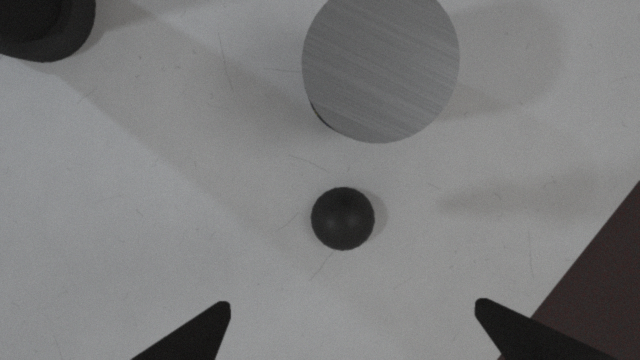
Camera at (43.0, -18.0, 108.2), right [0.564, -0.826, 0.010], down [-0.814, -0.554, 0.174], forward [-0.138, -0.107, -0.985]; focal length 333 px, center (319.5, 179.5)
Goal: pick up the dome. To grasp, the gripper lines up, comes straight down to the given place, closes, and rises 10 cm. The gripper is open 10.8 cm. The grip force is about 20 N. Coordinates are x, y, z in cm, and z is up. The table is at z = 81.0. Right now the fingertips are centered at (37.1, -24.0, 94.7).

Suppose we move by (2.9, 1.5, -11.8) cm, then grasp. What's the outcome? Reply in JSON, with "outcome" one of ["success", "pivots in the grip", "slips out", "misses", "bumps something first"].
{"outcome": "misses"}

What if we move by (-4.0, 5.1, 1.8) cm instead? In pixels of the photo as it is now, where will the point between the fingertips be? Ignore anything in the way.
(191, 345)

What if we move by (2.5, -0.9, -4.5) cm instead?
(383, 240)

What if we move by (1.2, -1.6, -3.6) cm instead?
(381, 271)
